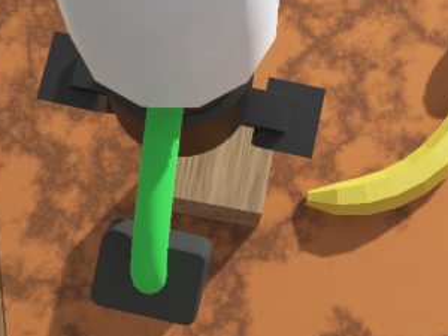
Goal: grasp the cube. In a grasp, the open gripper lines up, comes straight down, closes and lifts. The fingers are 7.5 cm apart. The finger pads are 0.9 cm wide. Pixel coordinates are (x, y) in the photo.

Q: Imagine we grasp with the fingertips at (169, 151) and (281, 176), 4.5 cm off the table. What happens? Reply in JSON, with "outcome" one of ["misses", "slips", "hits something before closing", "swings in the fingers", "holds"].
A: {"outcome": "holds"}
